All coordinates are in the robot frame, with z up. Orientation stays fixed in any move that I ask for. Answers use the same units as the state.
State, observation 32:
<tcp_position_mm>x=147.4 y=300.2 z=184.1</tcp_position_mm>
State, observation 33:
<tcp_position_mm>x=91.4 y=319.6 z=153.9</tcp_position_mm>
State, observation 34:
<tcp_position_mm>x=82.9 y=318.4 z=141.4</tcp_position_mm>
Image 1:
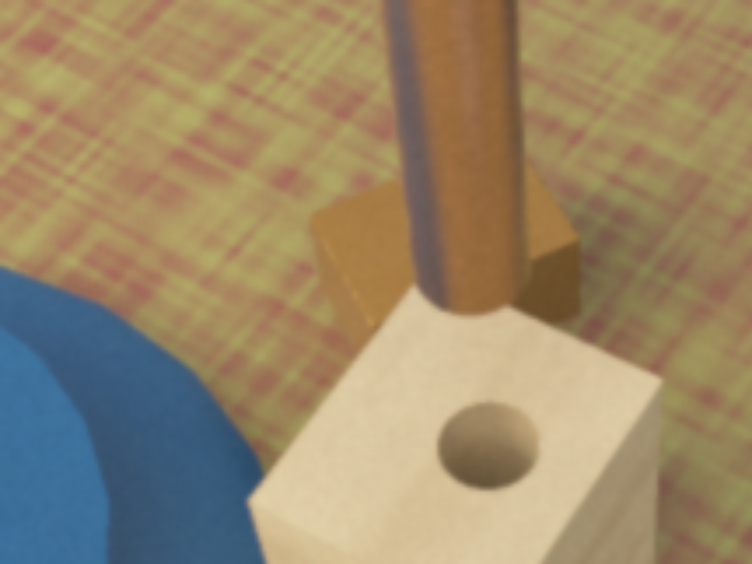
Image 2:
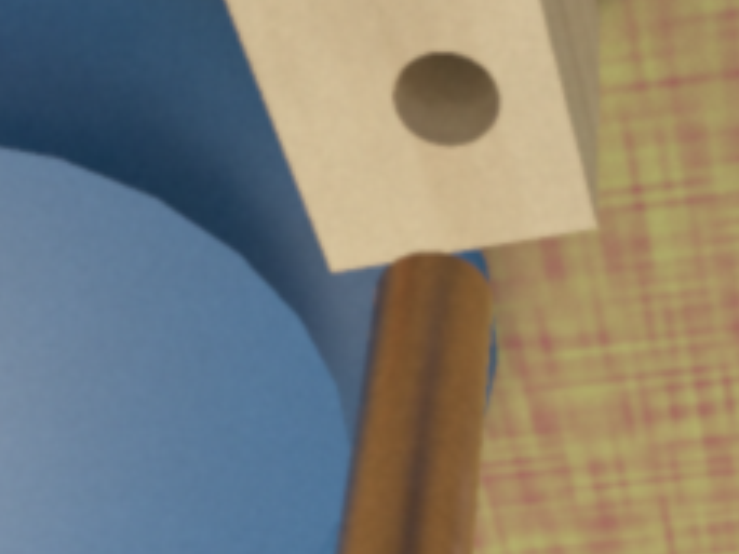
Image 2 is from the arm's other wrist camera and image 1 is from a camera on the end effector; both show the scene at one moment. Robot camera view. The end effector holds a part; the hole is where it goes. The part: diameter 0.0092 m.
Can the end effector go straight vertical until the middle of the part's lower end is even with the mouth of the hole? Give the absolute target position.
x=82.9 y=318.4 z=114.9
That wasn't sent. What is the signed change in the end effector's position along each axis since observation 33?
x=-8.5 y=-1.2 z=-12.5
